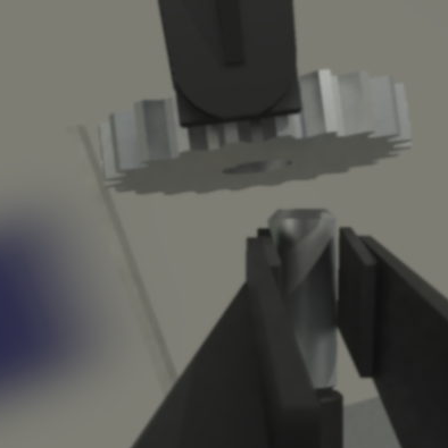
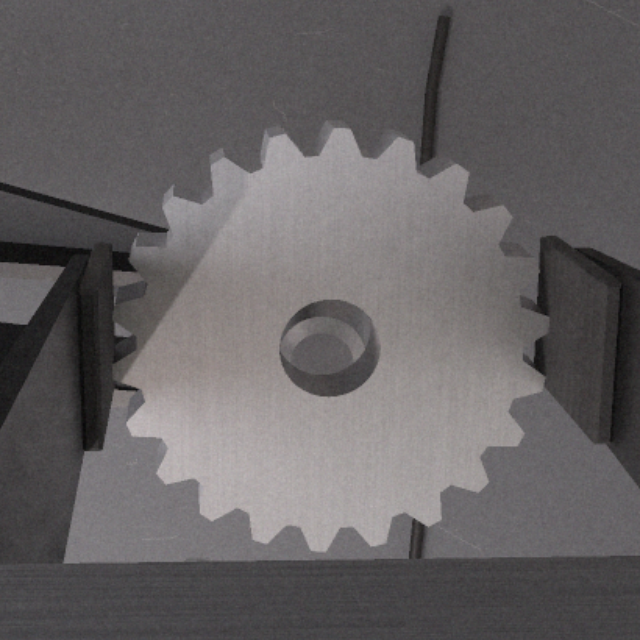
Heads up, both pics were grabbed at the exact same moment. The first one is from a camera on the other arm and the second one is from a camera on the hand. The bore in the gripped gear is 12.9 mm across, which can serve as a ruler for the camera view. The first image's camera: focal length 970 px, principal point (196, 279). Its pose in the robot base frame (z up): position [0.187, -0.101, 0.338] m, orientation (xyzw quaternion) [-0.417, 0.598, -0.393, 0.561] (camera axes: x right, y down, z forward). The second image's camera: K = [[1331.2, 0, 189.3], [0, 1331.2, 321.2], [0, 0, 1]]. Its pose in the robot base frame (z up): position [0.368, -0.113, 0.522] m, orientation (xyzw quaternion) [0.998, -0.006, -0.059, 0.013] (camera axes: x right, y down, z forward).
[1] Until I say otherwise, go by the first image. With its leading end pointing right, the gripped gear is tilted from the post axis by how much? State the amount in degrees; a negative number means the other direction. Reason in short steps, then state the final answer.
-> Leading end at (256, 167)
10 mm back along its center line: (250, 113)
If it were straight, that would be at (256, 112)
The difference has a component of 6.3 px left
At about 5.49 px/mm, that's 6.3 / 5.49 = 1.1 mm
Its back end leans asin(1.1 / 10) = 6° that way, so its leading end points right
=> 6
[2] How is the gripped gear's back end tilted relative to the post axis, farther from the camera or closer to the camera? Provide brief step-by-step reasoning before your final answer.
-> Leading end at (256, 167)
10 mm back along its center line: (250, 113)
If it were straight, that would be at (256, 112)
The difference has a component of 0.6 px farther from the camera
At about 0.64 px/mm, that's 0.6 / 0.64 = 0.9 mm
Its back end leans asin(0.9 / 10) = 5° that way, so its leading end points closer to the camera
=> Farther
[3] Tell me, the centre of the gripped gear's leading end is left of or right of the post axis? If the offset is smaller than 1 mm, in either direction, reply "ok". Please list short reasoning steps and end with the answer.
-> Leading end at (256, 167), post at (301, 209)
Gap along the axis ≈ 7.8 mm
Pushed straight on, it lands at (257, 209)
Its miss has a component of 44.3 px left
Scale that way ≈ 5.49 px/mm
Offset = 44.3 / 5.49 = 8.1 mm
=> Left
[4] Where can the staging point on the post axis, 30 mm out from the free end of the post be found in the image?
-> (300, 43)
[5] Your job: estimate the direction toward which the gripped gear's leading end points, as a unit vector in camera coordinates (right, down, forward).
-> [0.12, 0.99, -0.05]
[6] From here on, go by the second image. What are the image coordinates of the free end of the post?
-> (321, 362)
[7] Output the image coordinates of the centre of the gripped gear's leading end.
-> (322, 328)
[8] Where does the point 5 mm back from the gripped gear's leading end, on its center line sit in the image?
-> (326, 338)
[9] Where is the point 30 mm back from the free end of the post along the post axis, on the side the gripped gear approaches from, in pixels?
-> (319, 456)
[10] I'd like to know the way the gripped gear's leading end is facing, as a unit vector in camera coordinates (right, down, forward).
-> [0.00, -0.25, 0.97]
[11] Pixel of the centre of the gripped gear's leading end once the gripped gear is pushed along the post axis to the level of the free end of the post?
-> (323, 309)
